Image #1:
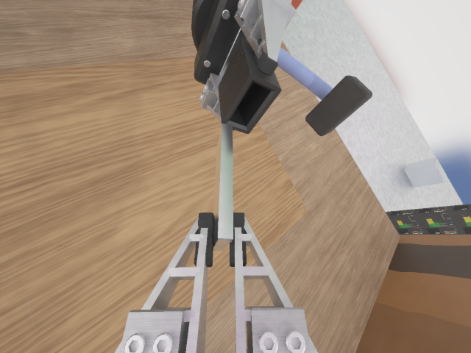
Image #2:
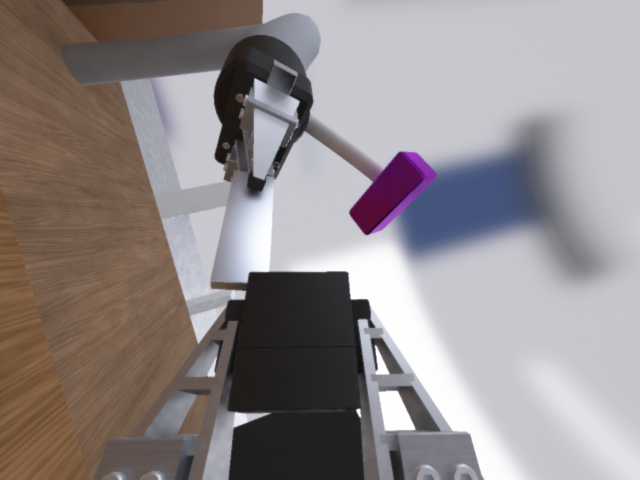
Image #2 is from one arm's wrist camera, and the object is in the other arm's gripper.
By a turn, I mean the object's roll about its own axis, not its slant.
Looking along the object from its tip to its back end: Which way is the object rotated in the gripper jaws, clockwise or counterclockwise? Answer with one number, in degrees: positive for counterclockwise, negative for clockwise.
12
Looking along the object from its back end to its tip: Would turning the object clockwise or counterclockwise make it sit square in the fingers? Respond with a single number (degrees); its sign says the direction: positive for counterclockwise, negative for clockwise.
12
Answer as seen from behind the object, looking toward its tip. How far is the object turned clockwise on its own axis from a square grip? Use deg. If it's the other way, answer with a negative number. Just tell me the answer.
12
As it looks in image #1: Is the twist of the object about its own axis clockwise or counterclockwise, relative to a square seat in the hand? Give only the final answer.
Clockwise
